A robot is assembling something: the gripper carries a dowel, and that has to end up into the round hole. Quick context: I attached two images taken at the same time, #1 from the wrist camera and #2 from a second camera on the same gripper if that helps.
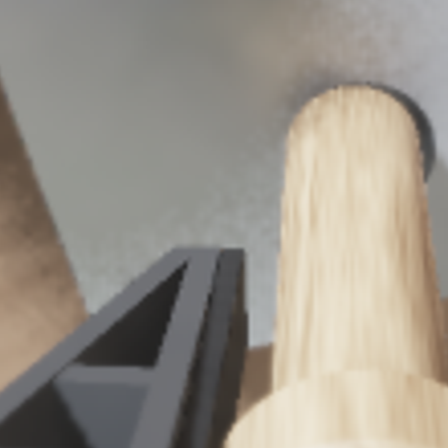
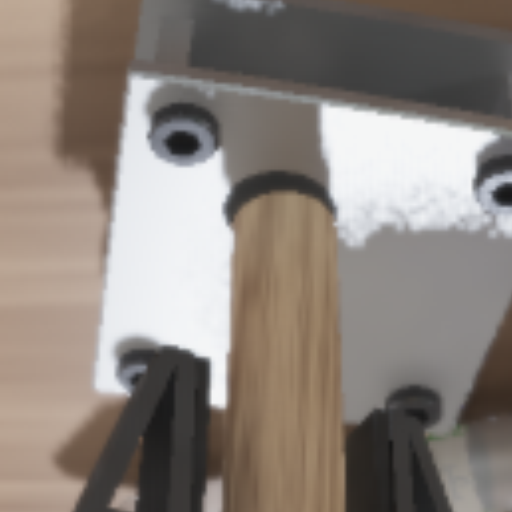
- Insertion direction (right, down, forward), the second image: [0.03, -0.81, 0.59]
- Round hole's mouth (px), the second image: (280, 212)
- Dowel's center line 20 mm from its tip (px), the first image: (357, 287)
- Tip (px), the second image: (284, 231)
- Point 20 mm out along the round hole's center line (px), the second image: (271, 385)
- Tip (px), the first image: (353, 147)
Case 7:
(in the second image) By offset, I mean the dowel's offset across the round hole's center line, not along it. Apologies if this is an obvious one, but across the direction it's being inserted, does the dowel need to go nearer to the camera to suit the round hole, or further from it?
nearer
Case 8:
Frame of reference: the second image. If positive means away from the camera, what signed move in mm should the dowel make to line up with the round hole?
-1.0 mm
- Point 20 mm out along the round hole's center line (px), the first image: (372, 269)
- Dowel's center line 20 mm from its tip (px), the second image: (283, 397)
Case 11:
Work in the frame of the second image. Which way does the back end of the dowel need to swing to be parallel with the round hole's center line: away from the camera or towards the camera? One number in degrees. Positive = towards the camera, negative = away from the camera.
-3
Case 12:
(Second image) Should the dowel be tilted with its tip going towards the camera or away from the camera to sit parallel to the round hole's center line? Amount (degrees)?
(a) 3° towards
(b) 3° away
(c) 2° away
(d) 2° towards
a
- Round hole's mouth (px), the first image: (364, 150)
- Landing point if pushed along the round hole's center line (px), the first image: (352, 140)
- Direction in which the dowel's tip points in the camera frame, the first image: [-0.02, -0.29, 0.96]
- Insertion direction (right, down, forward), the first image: [-0.03, -0.22, 0.97]
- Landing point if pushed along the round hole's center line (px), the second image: (284, 220)
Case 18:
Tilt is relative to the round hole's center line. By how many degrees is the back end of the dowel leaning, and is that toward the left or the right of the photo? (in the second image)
2°, toward the right.
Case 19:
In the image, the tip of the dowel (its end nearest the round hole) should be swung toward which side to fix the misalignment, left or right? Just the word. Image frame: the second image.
right
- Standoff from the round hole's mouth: 1.4 mm
